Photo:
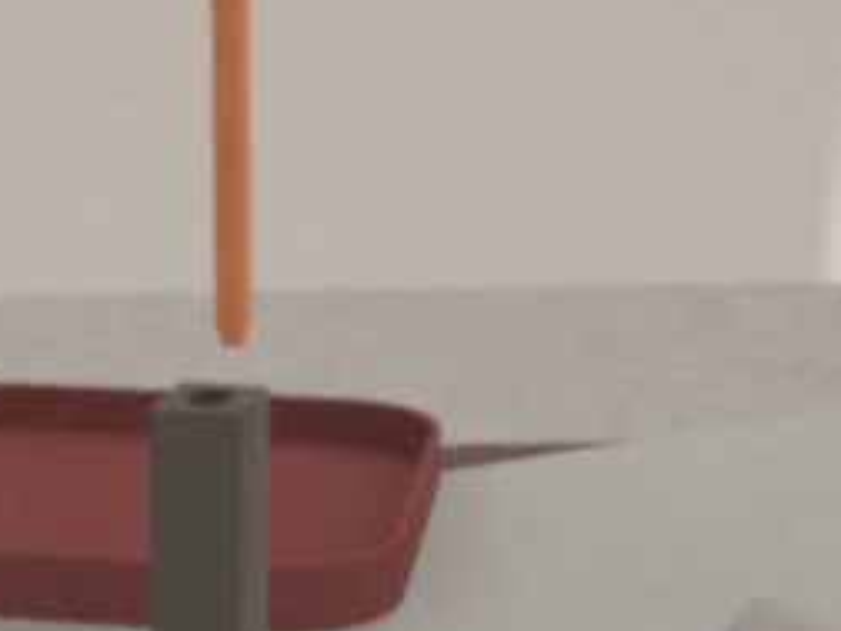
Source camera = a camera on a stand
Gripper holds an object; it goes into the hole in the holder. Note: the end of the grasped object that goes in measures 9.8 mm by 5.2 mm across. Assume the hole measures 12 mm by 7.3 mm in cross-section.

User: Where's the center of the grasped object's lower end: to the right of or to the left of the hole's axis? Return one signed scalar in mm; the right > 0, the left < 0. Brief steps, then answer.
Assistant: Lower end at (234, 345), hole at (210, 397)
Gap along the axis ≈ 9.2 mm
Pushed straight in, it lands at (233, 399)
Its miss has a component of 23.7 px to the right
Scale that way ≈ 5.99 px/mm
Offset = 23.7 / 5.99 = 4.0 mm
Final answer: 4.0
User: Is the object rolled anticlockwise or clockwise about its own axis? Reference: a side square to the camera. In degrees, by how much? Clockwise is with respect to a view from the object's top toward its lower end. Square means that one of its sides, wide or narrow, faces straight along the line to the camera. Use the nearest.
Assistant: 14° clockwise
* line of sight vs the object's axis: 81°
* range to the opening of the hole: 37.6 cm
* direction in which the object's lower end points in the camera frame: [0.01, 0.98, 0.18]
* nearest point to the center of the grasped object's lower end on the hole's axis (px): (210, 343)
